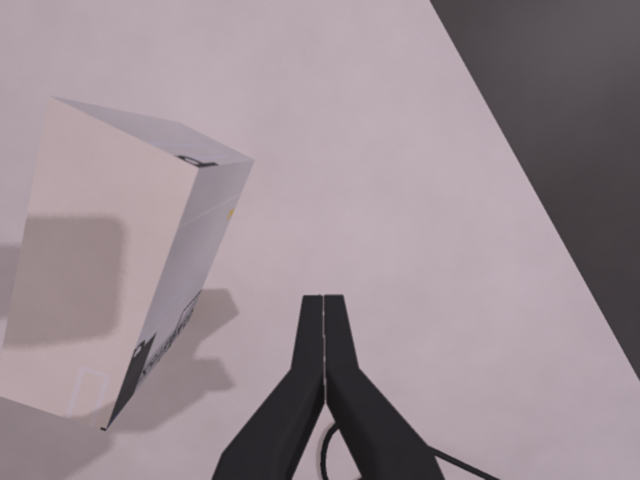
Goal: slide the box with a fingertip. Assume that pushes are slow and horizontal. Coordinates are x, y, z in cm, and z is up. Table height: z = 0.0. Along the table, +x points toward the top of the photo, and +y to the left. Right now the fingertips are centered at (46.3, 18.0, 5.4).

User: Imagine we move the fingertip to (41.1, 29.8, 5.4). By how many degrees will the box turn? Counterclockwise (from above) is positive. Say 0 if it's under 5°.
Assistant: -19
